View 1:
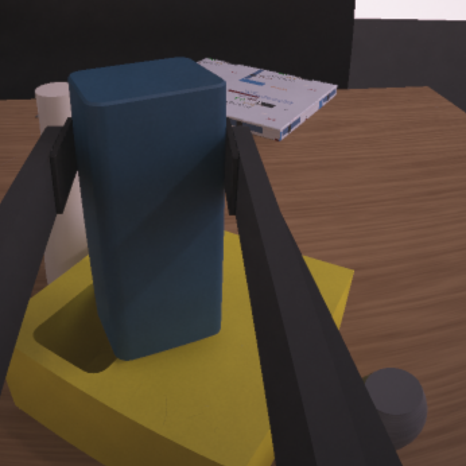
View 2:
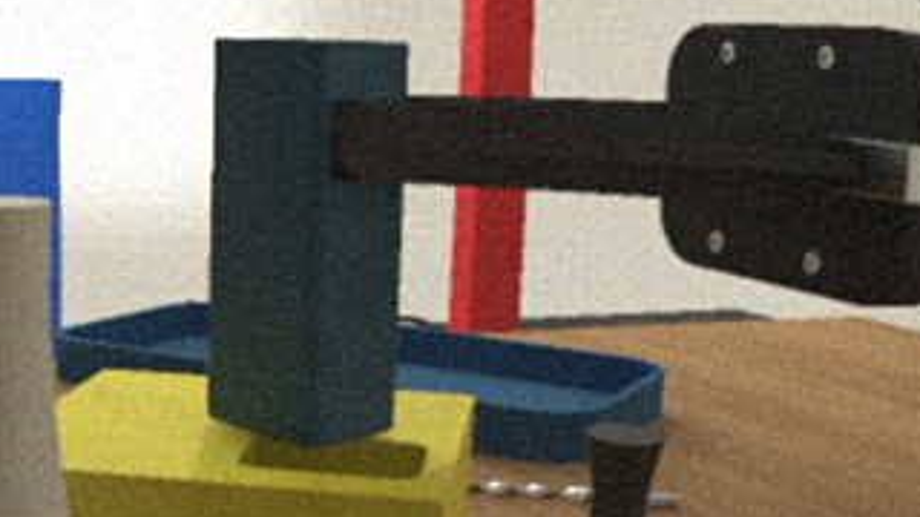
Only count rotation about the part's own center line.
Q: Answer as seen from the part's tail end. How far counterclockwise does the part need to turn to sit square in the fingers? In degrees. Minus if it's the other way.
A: -22
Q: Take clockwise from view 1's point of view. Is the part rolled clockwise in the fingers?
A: No
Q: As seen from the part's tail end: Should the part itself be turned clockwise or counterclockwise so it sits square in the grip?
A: Clockwise
